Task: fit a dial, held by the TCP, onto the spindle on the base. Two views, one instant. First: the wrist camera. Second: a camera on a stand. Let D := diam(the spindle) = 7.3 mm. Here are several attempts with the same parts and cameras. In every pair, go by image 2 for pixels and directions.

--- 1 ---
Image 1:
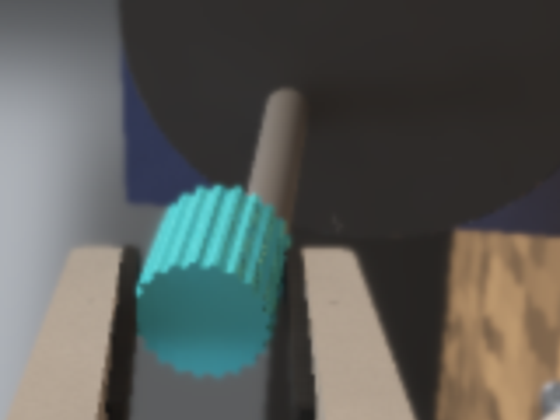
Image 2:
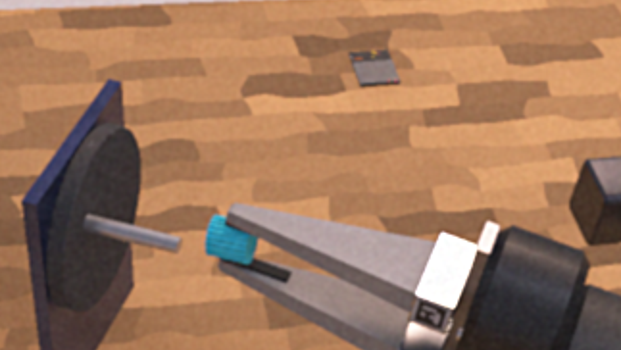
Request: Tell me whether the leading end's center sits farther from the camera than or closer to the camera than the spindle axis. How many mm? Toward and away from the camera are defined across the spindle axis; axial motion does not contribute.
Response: farther, 2.3 mm

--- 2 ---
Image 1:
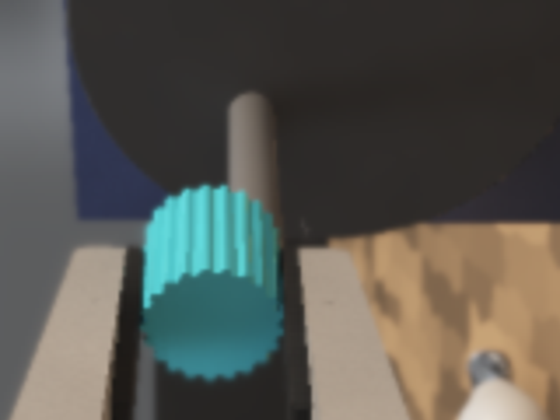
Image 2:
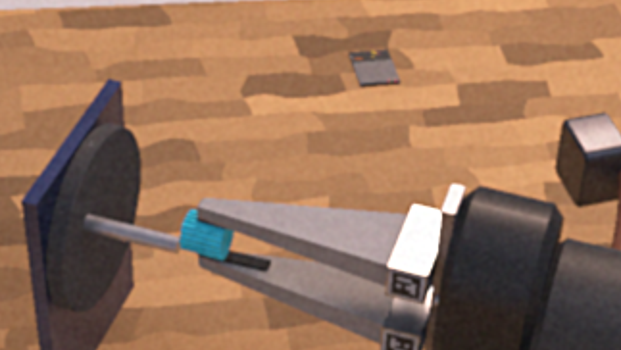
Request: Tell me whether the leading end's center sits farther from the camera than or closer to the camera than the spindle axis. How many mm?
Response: closer, 1.1 mm
